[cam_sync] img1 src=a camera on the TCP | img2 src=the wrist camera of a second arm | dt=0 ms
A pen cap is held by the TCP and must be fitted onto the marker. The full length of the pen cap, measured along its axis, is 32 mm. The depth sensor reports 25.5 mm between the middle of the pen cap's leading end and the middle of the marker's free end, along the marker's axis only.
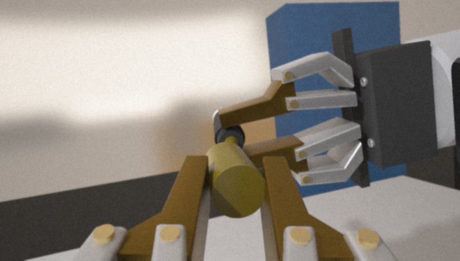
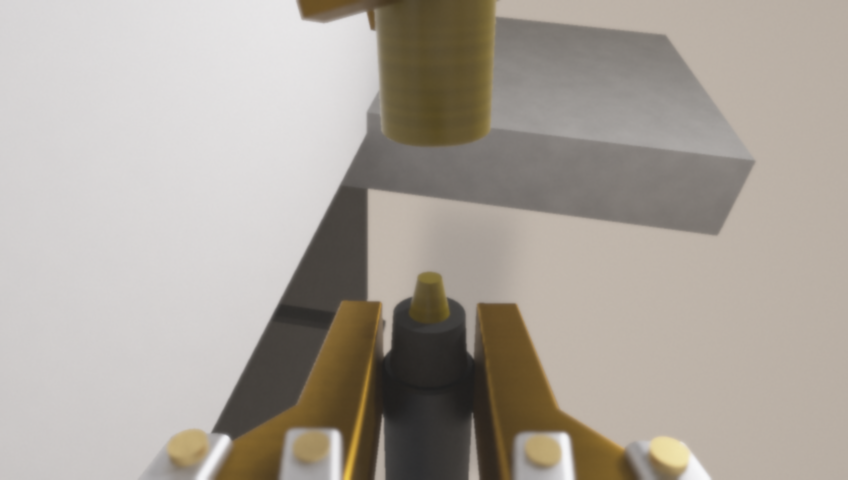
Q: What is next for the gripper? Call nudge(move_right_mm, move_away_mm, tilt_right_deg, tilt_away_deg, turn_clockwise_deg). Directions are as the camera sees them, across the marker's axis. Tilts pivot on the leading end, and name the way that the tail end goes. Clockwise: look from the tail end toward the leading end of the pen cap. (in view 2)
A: nudge(-0.7, -5.0, 1, 5, 0)
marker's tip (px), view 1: (232,146)
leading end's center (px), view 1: (225,162)
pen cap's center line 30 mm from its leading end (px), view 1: (238,189)
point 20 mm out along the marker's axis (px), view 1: (235,157)
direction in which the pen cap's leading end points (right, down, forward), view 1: [-0.16, -0.20, 0.97]
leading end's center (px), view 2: (435,129)
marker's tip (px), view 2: (429,277)
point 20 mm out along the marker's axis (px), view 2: (431,169)
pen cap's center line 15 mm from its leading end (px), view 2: (435,35)
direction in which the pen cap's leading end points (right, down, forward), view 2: [0.02, 0.87, 0.49]
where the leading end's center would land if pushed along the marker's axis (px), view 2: (433,264)
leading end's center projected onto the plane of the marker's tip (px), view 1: (222,147)
